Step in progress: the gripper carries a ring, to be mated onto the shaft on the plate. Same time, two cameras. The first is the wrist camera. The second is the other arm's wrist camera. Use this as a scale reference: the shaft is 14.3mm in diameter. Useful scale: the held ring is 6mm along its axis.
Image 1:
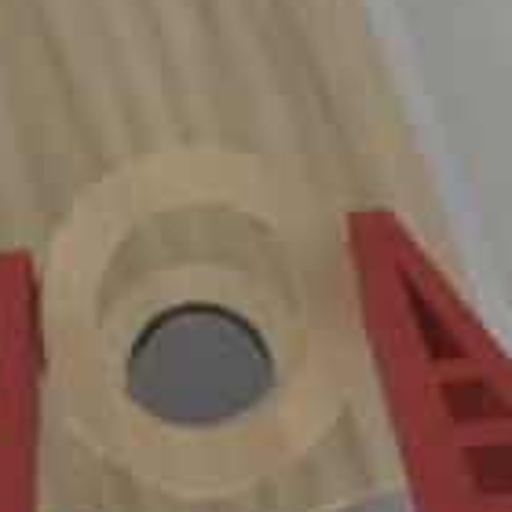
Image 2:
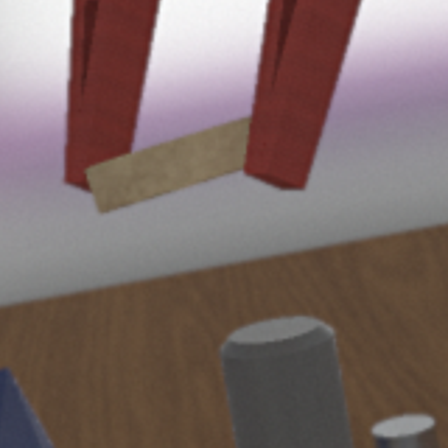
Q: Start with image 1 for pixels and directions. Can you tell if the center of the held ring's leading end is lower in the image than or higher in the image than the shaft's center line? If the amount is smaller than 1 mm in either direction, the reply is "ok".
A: higher
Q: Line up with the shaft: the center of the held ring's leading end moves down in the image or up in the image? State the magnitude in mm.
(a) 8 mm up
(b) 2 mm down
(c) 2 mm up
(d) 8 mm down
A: d
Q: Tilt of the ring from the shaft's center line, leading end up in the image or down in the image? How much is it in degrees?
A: 0.4° down
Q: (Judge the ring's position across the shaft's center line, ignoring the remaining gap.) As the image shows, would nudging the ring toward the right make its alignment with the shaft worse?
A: No
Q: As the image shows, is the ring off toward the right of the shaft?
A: No
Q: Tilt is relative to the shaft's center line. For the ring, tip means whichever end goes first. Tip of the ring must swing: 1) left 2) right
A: 2
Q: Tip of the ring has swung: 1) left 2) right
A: 1
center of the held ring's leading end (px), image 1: (191, 314)
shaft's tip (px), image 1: (201, 405)
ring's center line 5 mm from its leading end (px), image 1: (203, 314)
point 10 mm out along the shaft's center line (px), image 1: (202, 413)
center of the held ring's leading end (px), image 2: (202, 182)
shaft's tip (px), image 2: (274, 329)
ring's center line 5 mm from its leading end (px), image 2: (189, 141)
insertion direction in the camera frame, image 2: [0.17, 0.98, 0.08]
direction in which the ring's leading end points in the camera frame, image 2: [0.30, 0.95, -0.05]
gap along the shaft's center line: 20 mm
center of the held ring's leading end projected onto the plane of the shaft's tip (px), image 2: (231, 349)
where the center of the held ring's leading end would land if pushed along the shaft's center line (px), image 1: (192, 310)
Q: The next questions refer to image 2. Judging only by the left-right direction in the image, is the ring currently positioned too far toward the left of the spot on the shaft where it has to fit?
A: Yes
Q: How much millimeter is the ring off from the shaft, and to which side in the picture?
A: 6 mm to the left
